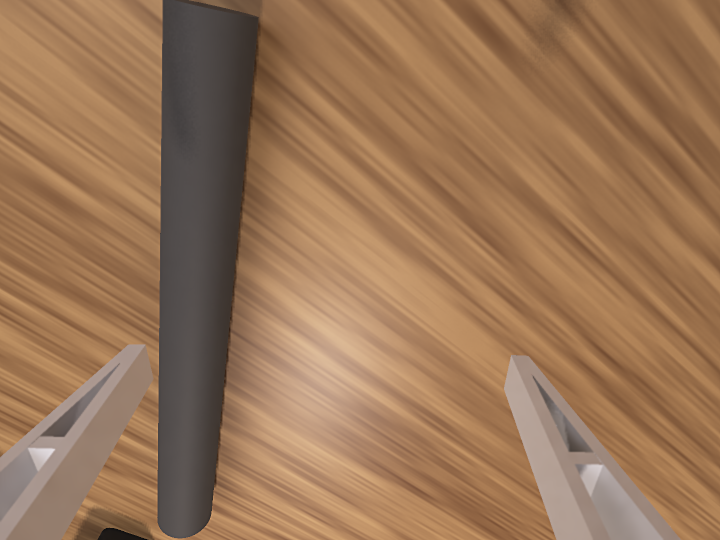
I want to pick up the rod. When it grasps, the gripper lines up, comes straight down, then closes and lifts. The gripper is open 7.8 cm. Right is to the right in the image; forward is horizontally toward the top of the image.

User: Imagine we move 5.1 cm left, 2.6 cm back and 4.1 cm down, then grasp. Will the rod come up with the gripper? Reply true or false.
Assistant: false
